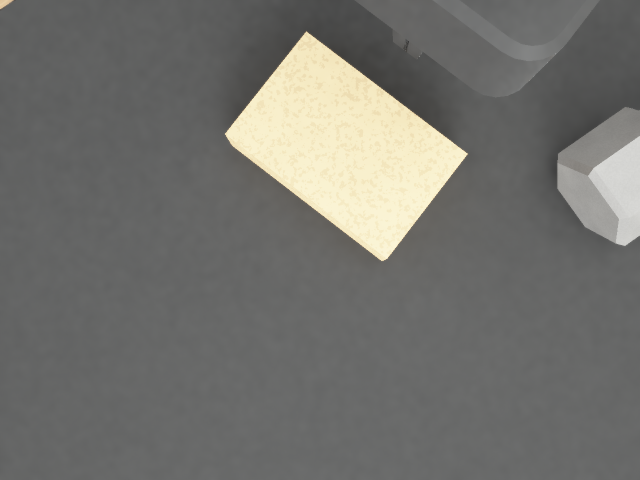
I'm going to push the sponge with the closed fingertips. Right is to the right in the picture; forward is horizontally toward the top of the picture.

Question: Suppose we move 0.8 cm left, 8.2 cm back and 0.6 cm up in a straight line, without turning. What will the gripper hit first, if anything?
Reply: The sponge
